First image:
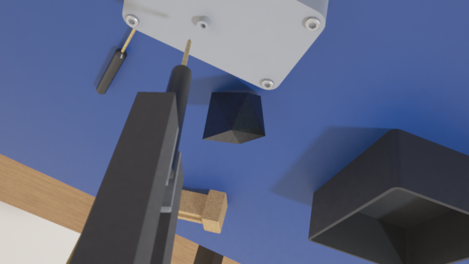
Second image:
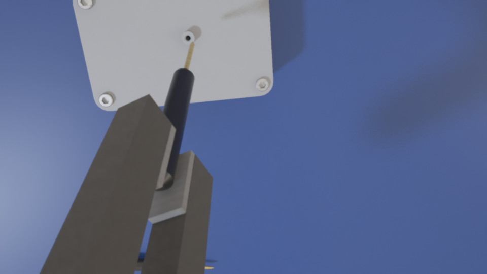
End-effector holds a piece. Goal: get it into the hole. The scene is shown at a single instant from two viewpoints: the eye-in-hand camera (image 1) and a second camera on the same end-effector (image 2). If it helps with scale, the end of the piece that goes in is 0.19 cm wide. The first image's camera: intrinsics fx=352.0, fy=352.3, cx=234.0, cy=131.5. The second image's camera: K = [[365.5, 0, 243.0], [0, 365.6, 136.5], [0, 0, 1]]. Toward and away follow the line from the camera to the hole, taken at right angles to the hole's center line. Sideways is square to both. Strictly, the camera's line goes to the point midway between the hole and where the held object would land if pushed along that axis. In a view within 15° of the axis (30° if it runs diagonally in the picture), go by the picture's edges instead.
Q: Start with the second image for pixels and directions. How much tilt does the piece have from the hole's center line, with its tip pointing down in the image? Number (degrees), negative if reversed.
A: -20
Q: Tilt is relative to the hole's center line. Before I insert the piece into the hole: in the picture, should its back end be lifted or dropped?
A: Lifted
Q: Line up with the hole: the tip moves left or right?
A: Left
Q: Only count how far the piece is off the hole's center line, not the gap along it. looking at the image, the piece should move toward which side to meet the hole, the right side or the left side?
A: the left side
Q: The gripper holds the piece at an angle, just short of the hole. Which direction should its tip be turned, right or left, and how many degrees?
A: Left, 5 degrees
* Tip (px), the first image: (189, 39)
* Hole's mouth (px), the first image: (202, 26)
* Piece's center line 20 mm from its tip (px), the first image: (184, 61)
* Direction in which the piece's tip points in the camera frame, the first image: [0.00, -0.62, 0.78]
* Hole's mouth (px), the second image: (188, 38)
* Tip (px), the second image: (193, 41)
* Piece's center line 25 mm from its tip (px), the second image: (185, 71)
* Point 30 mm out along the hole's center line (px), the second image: (183, 43)
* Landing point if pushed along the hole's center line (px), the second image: (194, 39)
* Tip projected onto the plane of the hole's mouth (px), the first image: (197, 22)
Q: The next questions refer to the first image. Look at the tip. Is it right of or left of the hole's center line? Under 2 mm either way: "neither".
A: Left
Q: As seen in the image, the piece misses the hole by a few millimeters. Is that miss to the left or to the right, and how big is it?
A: To the left, 3 mm
